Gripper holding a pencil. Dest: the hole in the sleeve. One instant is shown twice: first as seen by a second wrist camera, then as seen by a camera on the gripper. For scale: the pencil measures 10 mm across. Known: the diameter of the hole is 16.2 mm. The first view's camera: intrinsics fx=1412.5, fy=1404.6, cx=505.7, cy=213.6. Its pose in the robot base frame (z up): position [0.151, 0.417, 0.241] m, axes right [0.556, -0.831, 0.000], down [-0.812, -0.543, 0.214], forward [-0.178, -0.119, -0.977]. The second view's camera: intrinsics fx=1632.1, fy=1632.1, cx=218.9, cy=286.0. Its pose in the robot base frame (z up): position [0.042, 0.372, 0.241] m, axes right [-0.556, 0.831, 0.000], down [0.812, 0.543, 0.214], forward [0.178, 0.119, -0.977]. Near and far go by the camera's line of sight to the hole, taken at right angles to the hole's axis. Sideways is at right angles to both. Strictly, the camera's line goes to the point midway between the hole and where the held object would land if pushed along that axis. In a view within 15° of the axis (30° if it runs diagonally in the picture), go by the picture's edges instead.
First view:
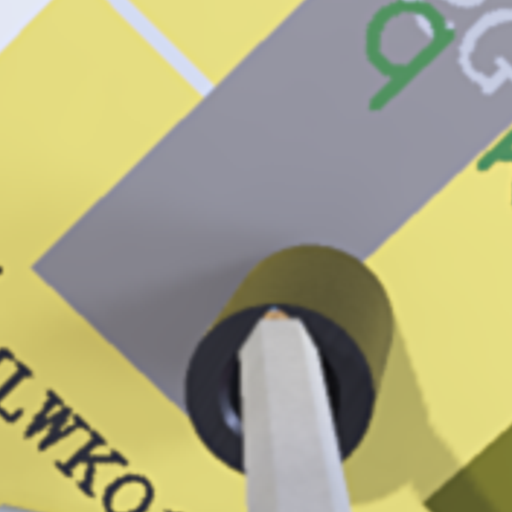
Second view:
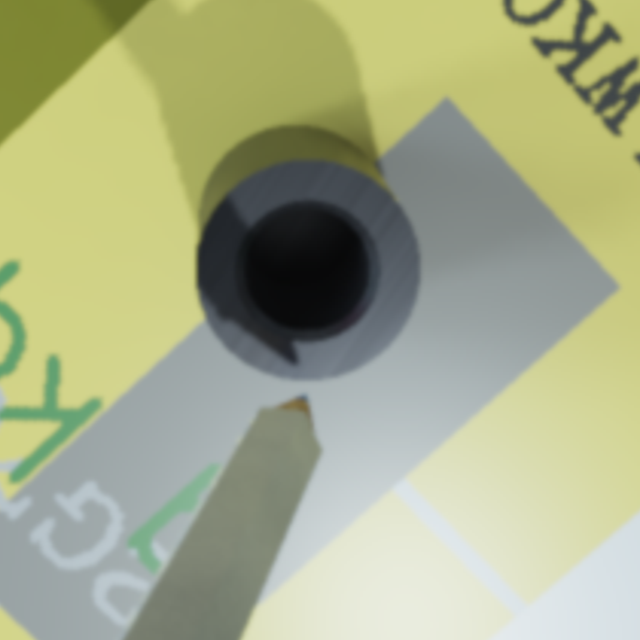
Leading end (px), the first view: (273, 311)
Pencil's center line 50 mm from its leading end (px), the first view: (289, 433)
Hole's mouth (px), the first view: (279, 394)
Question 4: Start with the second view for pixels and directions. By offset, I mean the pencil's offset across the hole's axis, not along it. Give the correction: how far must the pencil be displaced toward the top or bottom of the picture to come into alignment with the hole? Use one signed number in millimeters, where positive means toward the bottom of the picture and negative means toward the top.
-15 mm
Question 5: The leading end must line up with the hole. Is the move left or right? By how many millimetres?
Right, 1 mm
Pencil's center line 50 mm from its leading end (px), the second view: (230, 541)
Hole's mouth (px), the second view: (307, 272)
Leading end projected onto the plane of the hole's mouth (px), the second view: (301, 385)
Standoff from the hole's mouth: 6 mm
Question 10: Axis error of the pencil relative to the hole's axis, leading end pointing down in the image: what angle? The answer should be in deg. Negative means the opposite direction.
0
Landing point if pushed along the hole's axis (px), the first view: (280, 300)
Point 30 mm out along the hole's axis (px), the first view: (243, 471)
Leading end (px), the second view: (304, 397)
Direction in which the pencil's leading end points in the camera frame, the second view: [0.19, -0.21, 0.96]
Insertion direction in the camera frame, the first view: [0.00, -0.21, 0.98]
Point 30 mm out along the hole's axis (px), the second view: (322, 328)
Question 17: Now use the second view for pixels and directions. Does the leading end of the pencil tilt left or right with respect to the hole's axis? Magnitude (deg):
Right, 11°
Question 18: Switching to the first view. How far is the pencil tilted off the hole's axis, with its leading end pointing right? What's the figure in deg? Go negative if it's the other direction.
-10
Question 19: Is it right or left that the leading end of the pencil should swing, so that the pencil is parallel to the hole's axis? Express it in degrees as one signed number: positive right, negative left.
10
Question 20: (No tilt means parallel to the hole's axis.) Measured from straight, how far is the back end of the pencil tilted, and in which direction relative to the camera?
5°, toward the camera
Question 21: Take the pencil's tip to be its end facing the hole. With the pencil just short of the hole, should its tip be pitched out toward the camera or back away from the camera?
Out toward the camera
